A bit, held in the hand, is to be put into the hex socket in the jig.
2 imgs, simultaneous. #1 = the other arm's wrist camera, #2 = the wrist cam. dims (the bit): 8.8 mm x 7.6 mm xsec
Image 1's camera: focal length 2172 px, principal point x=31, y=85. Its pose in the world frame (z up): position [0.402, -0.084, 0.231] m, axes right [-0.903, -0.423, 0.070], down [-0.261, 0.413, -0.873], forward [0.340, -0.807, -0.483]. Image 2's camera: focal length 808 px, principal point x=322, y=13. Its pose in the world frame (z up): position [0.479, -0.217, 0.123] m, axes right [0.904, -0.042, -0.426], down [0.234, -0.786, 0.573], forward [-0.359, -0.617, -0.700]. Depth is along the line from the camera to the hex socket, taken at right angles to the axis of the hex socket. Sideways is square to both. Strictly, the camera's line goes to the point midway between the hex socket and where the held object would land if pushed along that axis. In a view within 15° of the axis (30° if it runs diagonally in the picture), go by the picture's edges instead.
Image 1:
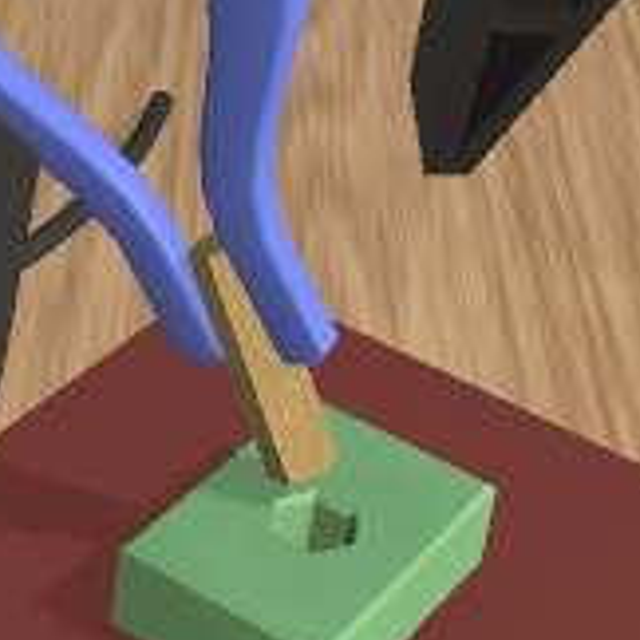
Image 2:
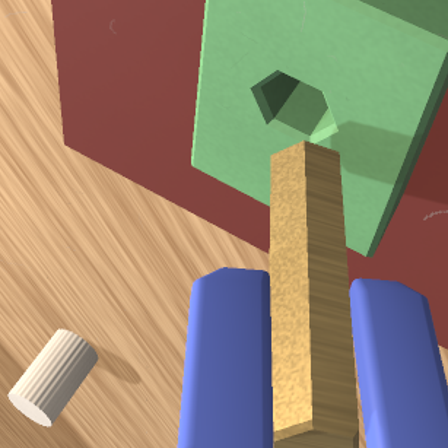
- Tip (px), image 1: x=304, y=469
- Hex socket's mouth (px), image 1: x=314, y=521
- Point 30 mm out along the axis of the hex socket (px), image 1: x=350, y=310
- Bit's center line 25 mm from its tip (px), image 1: x=237, y=283
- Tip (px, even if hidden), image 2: x=305, y=162
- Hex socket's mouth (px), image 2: x=293, y=109
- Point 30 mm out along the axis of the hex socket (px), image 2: x=140, y=332
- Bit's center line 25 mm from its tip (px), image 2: x=312, y=381
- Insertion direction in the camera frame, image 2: [0.43, -0.57, 0.70]
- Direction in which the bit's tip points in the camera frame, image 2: [-0.04, -0.64, 0.77]
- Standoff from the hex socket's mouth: 3.6 mm
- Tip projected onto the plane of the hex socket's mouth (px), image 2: x=319, y=140
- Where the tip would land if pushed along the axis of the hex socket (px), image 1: x=300, y=493
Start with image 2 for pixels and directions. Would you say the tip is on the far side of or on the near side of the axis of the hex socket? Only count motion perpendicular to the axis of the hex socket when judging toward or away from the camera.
Far side
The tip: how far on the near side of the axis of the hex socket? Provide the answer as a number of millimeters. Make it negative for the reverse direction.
-2.3
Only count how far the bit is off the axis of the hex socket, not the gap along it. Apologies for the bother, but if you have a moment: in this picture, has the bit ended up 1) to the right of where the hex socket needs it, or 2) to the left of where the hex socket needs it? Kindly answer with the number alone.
1
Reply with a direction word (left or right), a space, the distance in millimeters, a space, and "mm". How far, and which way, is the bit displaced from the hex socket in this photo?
right 4.5 mm
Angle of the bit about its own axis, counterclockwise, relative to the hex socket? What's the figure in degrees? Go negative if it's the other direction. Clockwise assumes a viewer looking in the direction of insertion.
-18
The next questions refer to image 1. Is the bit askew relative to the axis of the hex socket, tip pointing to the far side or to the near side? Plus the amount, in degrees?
Near side, 8°
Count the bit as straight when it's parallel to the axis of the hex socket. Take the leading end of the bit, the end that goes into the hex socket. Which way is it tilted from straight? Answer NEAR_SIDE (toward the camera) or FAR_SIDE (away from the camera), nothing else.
NEAR_SIDE
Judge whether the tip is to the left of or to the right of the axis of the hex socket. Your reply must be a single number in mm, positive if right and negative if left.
-2.1
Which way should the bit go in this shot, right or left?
It should go right.
